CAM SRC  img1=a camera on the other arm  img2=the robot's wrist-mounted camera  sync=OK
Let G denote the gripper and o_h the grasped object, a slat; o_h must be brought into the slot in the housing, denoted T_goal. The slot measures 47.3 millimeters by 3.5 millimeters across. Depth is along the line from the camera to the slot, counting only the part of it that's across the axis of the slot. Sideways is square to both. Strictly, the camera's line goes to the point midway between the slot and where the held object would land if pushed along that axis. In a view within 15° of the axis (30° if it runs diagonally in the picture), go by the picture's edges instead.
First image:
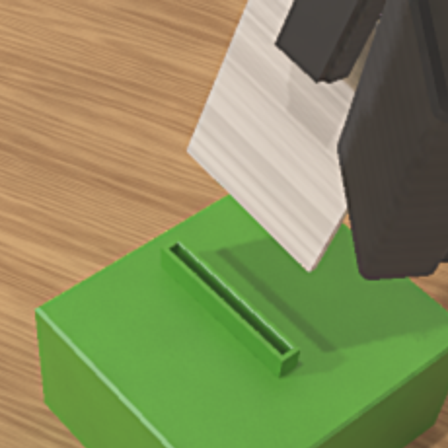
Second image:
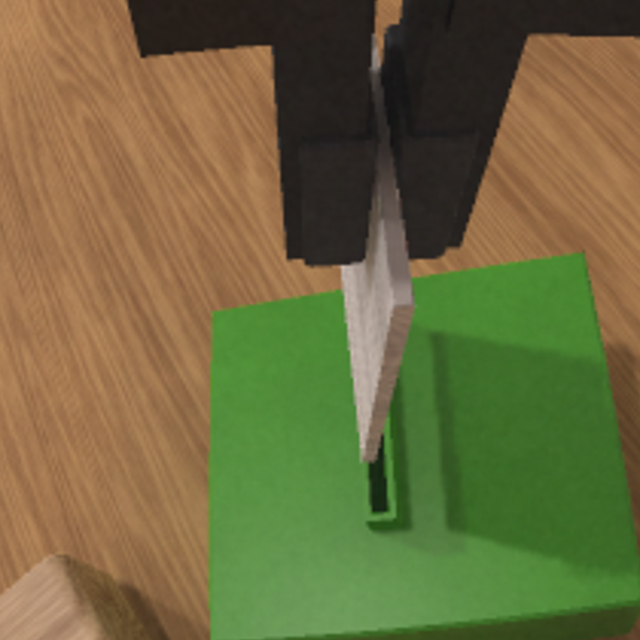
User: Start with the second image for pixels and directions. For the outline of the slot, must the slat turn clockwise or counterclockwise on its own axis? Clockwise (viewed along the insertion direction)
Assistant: Clockwise
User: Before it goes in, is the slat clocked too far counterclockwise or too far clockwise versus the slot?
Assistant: counterclockwise
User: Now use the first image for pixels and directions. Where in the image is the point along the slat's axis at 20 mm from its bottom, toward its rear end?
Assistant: [279, 147]
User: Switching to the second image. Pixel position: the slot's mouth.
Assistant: [372, 405]
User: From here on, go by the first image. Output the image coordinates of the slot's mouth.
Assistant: [228, 296]
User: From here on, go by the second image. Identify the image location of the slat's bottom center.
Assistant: [354, 337]
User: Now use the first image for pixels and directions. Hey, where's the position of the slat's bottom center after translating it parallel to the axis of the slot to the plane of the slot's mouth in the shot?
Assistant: [238, 291]
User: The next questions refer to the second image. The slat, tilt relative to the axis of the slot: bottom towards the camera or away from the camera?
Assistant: Away
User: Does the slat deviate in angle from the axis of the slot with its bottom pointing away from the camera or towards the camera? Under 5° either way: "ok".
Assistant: Away
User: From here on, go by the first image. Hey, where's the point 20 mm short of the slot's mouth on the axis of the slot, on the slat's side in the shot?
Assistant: [235, 246]
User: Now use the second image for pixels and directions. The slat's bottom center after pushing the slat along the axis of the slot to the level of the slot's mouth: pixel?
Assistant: [388, 403]
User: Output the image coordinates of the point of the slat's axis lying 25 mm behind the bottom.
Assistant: [360, 277]
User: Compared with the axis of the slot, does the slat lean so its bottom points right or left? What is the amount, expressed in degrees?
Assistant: 11° left
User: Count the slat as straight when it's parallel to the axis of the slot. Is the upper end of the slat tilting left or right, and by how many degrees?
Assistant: Right, 11 degrees
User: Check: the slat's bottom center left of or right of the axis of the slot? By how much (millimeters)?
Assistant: 3.1 mm right
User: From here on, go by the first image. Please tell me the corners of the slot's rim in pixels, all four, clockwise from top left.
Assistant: [168, 248], [178, 242], [292, 348], [282, 354]
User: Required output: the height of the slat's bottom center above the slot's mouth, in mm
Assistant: 31.5
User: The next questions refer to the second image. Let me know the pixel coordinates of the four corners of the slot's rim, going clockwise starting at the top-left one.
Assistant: [358, 310], [374, 307], [388, 511], [371, 513]
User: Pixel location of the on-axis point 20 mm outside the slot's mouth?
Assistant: [351, 366]
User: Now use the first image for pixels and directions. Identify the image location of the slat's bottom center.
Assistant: [249, 209]
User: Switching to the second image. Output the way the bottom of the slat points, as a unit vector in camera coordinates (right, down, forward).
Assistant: [-0.05, 0.30, 0.95]
